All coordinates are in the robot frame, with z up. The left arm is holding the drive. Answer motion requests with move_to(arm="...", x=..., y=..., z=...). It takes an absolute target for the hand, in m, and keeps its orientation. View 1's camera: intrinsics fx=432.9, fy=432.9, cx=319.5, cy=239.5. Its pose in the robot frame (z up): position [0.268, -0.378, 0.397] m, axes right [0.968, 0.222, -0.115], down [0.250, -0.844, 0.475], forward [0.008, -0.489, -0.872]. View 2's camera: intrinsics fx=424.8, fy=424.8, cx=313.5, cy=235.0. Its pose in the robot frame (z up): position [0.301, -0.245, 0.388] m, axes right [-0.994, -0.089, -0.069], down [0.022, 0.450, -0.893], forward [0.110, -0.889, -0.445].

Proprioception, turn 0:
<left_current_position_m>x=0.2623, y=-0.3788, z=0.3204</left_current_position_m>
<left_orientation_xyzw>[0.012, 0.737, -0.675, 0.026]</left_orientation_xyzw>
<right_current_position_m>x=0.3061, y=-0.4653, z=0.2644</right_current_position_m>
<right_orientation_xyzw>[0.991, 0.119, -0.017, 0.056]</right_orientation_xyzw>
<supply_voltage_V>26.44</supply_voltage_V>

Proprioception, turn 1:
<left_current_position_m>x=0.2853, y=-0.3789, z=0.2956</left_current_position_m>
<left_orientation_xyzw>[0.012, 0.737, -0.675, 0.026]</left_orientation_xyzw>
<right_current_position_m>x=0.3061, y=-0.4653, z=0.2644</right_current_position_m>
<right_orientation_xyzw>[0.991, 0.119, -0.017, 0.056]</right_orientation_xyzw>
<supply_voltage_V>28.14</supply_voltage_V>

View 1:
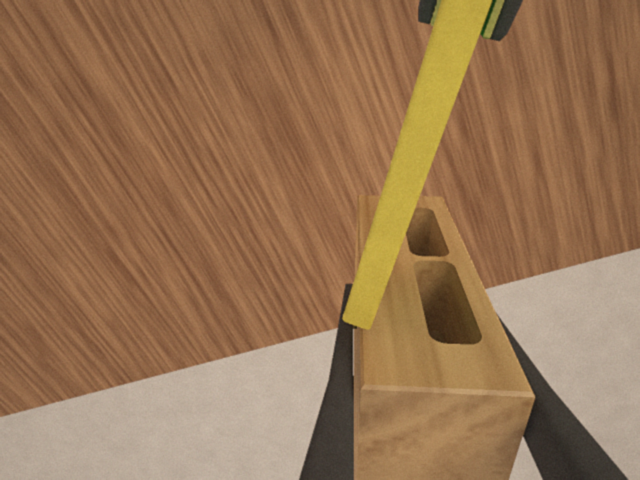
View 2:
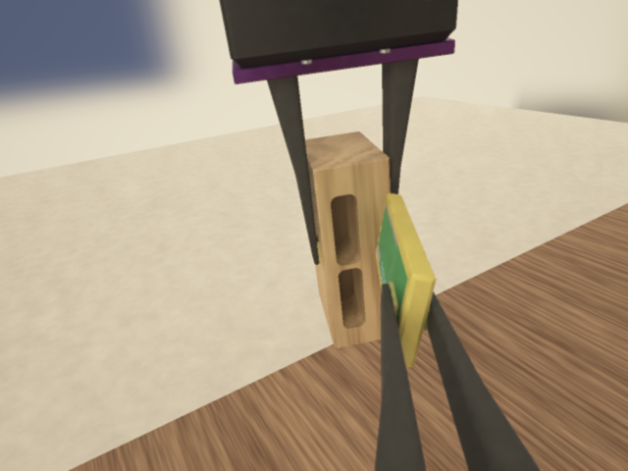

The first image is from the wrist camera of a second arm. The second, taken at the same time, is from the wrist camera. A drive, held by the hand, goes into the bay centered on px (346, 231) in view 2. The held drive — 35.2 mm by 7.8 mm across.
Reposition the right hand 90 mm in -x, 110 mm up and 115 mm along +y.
move_to(arm="right", x=0.2161, y=-0.3503, z=0.3744)
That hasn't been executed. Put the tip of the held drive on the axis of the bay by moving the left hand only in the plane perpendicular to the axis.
move_to(arm="left", x=0.3068, y=-0.3737, z=0.2941)
